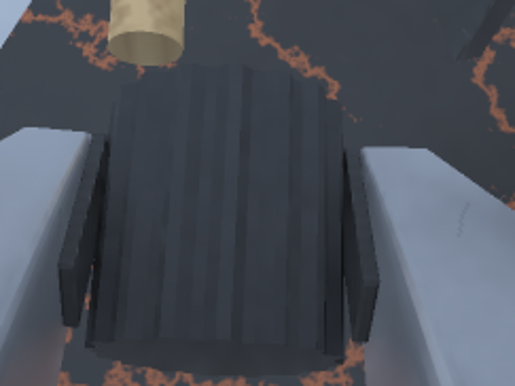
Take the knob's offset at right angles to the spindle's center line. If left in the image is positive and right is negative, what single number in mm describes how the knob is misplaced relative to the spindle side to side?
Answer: -8 mm
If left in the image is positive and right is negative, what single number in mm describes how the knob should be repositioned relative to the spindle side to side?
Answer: +8 mm
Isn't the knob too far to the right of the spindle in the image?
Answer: Yes
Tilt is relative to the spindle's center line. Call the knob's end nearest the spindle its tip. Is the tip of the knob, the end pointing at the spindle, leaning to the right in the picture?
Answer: Yes
